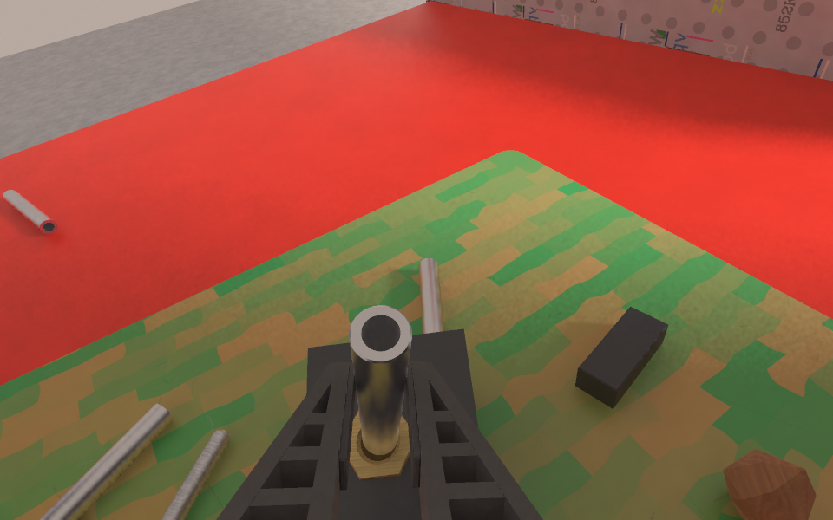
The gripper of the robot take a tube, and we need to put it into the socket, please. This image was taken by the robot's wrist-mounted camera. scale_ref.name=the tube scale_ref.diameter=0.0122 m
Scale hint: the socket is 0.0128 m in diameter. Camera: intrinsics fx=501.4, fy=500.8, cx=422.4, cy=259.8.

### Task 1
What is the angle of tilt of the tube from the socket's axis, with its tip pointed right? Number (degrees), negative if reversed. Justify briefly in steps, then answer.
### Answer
Tip at (380, 436)
50 mm back along its center line: (380, 391)
If it were straight, that would be at (348, 393)
The difference has a component of 31.4 px right
At about 3.86 px/mm, that's 31.4 / 3.86 = 8.1 mm
Its back end leans asin(8.1 / 50) = 9° that way, so its tip points left
Answer: -9
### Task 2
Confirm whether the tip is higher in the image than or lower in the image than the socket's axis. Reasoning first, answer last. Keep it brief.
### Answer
Tip at (380, 436), socket at (378, 440)
Gap along the axis ≈ 4.4 mm
Pushed straight in, it lands at (382, 439)
Its miss has a component of 1.8 px up in the image
Scale that way ≈ 2.99 px/mm
Offset = 1.8 / 2.99 = 0.6 mm
Answer: Higher
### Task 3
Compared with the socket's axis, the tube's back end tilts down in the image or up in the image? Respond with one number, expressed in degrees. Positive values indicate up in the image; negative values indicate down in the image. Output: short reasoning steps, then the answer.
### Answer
Tip at (380, 436)
50 mm back along its center line: (380, 391)
If it were straight, that would be at (348, 393)
The difference has a component of 2.1 px up in the image
At about 3.88 px/mm, that's 2.1 / 3.88 = 0.5 mm
Its back end leans asin(0.5 / 50) = 1° that way, so its tip points down in the image
Answer: 1
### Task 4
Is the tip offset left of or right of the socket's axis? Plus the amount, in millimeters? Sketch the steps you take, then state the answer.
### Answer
Tip at (380, 436), socket at (378, 440)
Gap along the axis ≈ 4.4 mm
Pushed straight in, it lands at (382, 439)
Its miss has a component of 4.1 px right
Scale that way ≈ 2.85 px/mm
Offset = 4.1 / 2.85 = 1.4 mm
Answer: 1.4 mm right
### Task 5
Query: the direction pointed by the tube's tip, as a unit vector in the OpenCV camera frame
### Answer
[-0.07, 0.53, 0.85]
